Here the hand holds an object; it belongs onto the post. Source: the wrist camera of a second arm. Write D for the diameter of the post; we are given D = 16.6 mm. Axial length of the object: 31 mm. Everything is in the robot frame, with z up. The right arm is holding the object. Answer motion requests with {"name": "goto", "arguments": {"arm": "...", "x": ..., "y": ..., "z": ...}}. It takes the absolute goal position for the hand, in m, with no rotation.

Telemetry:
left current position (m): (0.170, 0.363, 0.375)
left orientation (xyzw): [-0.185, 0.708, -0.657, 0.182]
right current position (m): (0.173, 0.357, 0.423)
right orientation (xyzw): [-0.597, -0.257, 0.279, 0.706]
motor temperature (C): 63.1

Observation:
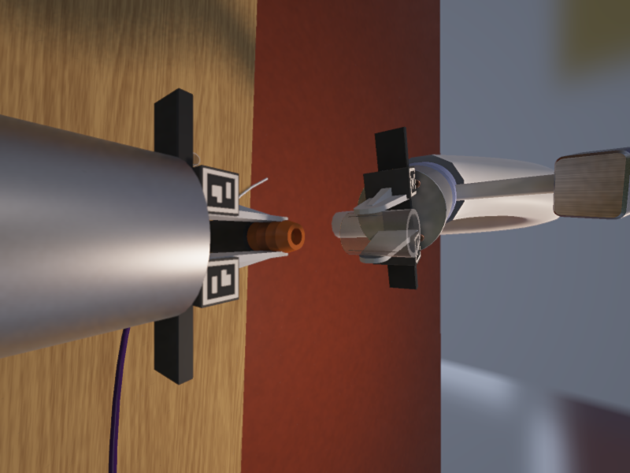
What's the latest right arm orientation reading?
[-0.597, -0.257, 0.279, 0.706]
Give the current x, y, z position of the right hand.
(0.173, 0.357, 0.423)
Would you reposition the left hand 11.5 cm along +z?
{"name": "goto", "arguments": {"arm": "left", "x": 0.170, "y": 0.363, "z": 0.490}}
